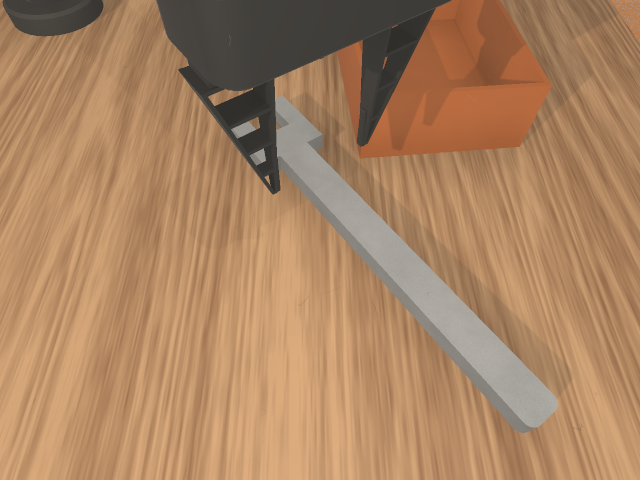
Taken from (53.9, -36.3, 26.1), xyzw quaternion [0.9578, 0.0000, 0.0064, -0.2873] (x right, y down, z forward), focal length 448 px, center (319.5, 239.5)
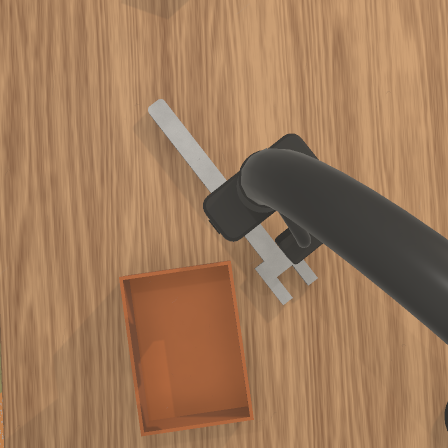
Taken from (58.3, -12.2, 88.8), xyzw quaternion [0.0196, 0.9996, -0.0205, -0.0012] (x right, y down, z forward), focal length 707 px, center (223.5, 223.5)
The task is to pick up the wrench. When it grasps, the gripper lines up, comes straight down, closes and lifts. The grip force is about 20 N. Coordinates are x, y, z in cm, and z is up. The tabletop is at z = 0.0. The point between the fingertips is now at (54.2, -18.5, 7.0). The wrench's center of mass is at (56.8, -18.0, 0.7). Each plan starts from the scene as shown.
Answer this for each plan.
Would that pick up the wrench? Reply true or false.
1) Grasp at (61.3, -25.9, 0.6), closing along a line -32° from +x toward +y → false
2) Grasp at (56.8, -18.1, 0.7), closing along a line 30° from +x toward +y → true
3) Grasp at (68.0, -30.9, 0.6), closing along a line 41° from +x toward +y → false
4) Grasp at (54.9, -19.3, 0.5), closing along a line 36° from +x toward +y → false
